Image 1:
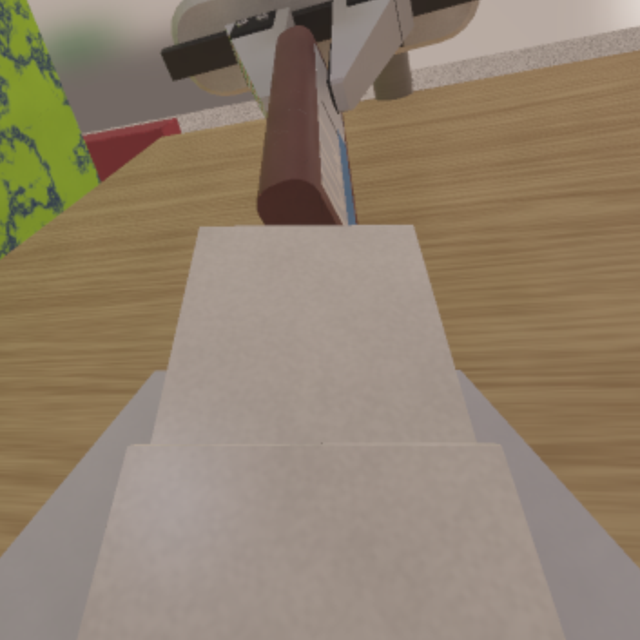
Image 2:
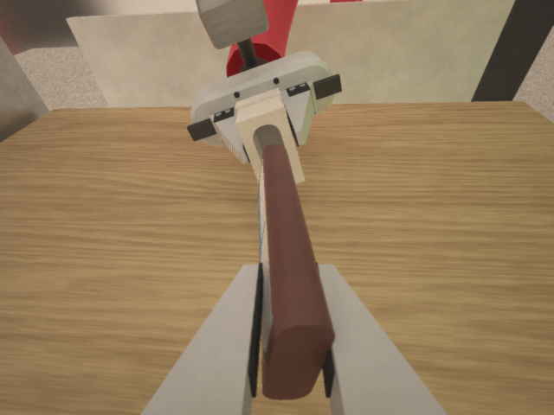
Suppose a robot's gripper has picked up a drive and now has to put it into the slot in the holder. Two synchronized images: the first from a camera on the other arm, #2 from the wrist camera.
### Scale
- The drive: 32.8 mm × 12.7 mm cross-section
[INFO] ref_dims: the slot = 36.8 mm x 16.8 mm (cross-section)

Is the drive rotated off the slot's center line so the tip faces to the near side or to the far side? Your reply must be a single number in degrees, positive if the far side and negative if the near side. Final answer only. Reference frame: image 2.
-1
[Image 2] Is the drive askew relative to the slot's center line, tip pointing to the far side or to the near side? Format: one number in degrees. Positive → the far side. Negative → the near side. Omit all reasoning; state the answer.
-1
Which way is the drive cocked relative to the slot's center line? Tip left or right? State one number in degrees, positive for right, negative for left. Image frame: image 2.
1
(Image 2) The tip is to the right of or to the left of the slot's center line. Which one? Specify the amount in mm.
Left, 2.1 mm
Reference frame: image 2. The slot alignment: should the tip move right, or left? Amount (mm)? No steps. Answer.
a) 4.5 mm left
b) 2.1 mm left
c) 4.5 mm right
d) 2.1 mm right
d
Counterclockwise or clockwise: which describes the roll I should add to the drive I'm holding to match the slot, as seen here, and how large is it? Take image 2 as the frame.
Counterclockwise, 25°.
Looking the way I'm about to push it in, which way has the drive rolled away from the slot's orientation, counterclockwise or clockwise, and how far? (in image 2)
Clockwise, 25°.
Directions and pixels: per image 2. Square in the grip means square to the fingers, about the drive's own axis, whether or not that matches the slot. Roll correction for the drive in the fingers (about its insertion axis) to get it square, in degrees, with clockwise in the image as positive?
-9°
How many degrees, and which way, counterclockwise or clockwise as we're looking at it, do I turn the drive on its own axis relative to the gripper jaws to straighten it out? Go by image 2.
9 degrees counterclockwise
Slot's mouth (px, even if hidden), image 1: [305, 349]
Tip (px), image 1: [313, 248]
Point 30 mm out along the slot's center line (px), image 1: [302, 238]
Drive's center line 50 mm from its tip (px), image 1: [311, 136]
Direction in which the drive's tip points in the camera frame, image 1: [-0.02, 0.59, -0.81]
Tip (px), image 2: [272, 173]
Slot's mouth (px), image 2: [272, 154]
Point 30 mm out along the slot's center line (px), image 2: [276, 175]
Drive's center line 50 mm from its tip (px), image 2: [279, 233]
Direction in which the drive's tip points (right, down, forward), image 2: [-0.07, -0.55, 0.83]
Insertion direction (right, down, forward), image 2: [-0.08, -0.54, 0.84]
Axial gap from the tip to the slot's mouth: 26.5 mm
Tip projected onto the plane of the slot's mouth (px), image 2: [269, 155]
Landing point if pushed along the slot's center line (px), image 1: [318, 348]
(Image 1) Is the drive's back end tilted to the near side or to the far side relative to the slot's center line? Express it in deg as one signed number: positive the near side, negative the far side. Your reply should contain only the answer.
-1
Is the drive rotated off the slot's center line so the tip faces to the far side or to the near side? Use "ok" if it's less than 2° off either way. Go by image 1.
ok
